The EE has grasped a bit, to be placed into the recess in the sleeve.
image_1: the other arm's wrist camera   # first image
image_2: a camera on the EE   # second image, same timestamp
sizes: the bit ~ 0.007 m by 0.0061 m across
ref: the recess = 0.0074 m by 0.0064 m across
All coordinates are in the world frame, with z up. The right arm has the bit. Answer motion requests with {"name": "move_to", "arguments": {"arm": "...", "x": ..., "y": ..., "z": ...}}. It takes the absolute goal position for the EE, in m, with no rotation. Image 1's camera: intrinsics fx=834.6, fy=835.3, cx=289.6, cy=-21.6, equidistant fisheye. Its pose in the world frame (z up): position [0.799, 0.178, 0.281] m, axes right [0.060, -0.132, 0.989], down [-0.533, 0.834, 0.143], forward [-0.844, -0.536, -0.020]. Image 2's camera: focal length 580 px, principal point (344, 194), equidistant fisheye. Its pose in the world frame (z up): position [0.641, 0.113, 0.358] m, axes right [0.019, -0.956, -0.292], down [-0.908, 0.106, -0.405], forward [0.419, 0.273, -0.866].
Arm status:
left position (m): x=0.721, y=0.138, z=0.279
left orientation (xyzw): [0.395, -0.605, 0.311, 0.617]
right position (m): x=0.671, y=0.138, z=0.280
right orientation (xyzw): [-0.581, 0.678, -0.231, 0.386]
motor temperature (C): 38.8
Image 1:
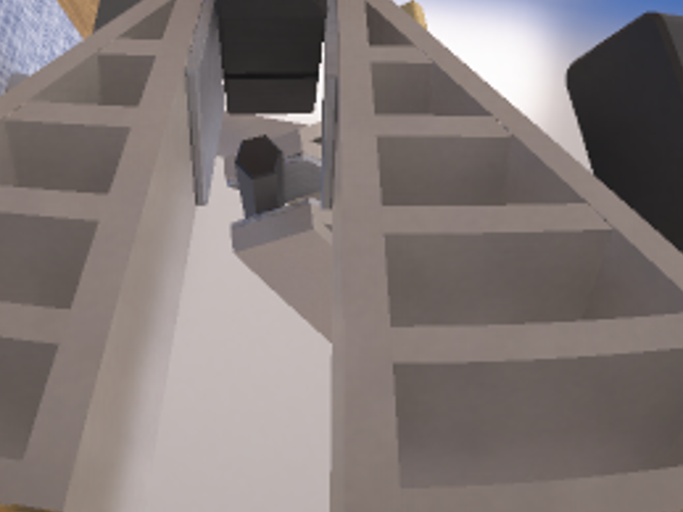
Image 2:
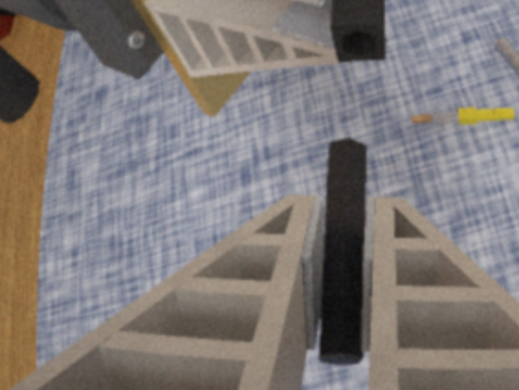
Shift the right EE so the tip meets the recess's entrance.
{"name": "move_to", "arguments": {"arm": "right", "x": 0.692, "y": 0.136, "z": 0.280}}
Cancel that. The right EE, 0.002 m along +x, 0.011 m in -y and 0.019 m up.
{"name": "move_to", "arguments": {"arm": "right", "x": 0.673, "y": 0.127, "z": 0.299}}
